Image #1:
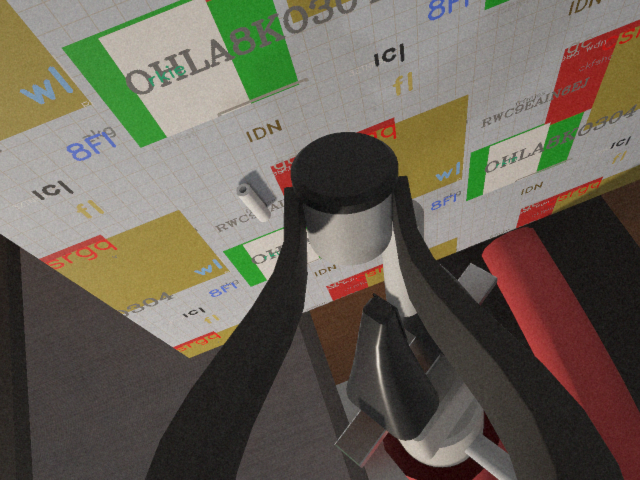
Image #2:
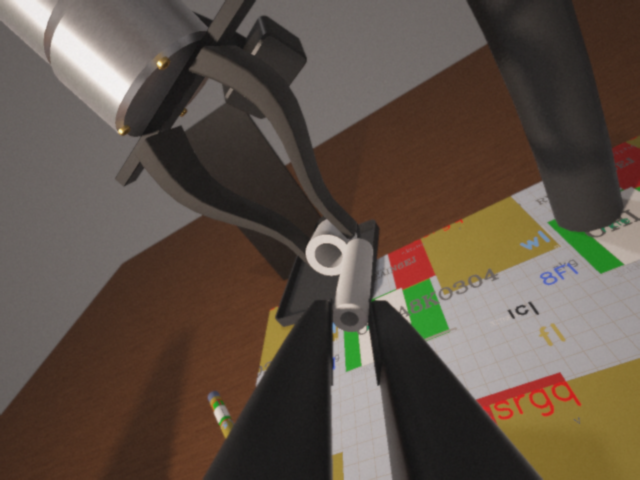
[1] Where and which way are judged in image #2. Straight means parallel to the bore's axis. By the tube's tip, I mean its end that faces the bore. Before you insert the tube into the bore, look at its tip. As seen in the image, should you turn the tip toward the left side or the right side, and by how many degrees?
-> The right side, 4 degrees
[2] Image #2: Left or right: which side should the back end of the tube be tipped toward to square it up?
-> Left
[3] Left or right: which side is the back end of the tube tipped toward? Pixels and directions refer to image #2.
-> Right
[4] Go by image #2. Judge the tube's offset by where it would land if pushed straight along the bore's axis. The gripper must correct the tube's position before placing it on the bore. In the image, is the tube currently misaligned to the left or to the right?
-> To the right
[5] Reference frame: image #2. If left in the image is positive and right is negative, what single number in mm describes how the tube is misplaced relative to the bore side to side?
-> -12 mm
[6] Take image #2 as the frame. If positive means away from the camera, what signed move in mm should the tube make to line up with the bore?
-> +9 mm
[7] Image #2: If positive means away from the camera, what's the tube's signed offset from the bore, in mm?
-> -9 mm
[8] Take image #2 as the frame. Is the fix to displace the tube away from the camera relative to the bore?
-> Yes
